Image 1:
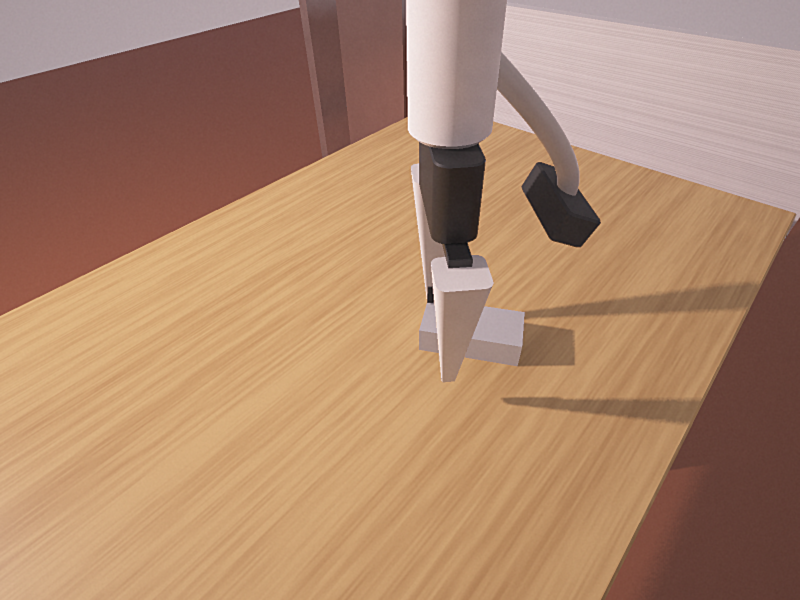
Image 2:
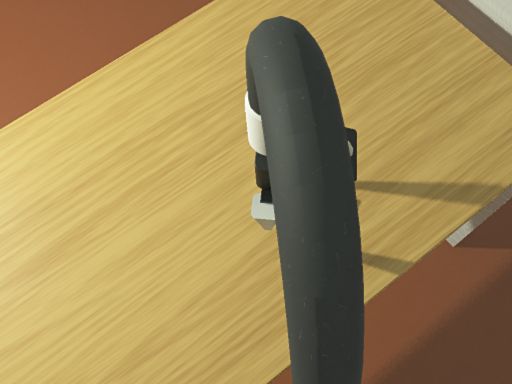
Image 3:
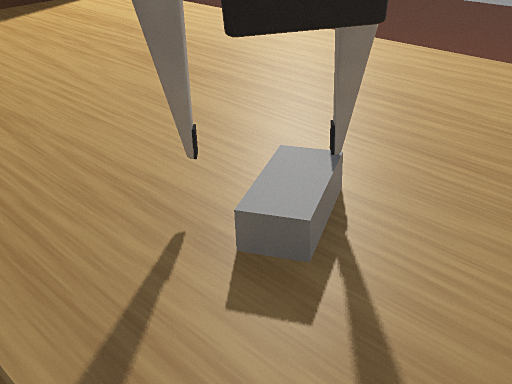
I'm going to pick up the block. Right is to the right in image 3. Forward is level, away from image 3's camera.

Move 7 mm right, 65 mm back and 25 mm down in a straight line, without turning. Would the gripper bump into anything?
Yes.
